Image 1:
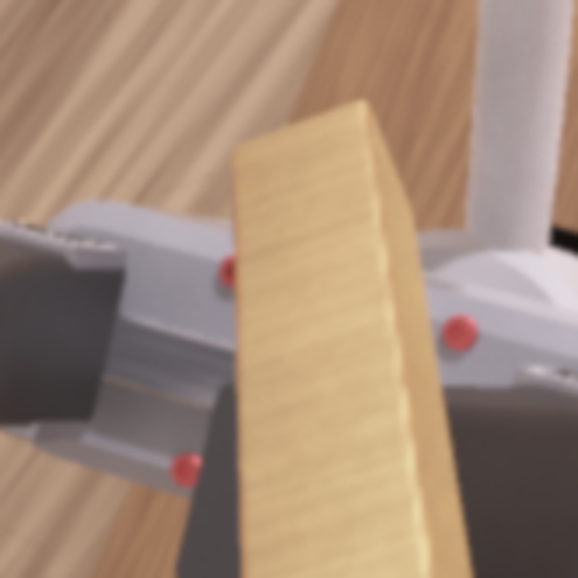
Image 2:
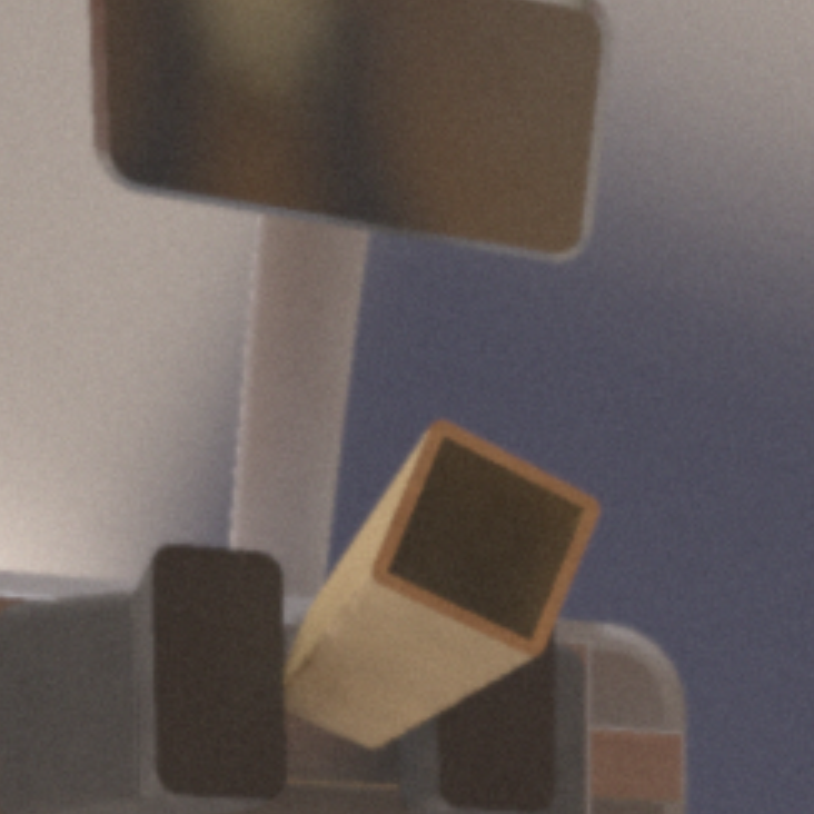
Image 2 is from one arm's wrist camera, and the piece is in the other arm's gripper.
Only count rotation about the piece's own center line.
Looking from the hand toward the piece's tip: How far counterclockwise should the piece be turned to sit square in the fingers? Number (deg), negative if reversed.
-21.7

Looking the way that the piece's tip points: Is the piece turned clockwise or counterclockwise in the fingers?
counterclockwise

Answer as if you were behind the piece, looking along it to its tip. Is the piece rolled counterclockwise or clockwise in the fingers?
counterclockwise

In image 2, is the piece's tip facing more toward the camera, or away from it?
toward

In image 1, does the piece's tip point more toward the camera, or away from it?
away
